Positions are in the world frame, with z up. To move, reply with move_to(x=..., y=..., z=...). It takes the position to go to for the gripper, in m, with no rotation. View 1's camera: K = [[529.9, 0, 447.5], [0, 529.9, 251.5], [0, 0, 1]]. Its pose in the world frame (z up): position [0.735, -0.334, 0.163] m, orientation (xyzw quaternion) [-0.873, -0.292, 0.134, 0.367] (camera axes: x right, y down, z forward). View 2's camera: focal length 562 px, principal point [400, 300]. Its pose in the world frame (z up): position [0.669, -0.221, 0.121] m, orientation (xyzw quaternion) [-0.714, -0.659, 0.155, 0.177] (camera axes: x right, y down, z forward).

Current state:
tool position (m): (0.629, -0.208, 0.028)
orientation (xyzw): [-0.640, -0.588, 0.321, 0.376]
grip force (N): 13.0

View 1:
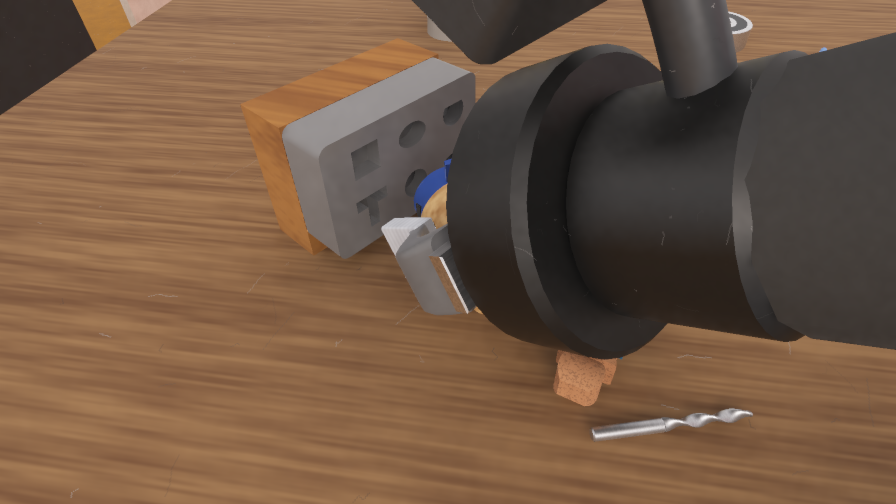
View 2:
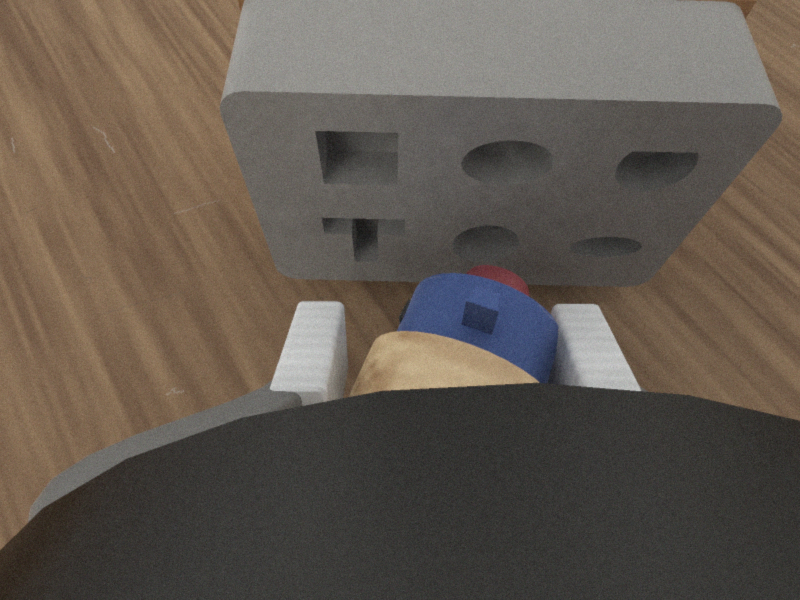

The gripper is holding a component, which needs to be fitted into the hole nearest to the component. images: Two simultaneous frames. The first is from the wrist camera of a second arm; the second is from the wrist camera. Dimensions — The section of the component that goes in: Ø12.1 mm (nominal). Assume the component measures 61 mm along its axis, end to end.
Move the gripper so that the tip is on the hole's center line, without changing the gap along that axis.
move_to(x=0.629, y=-0.209, z=0.024)
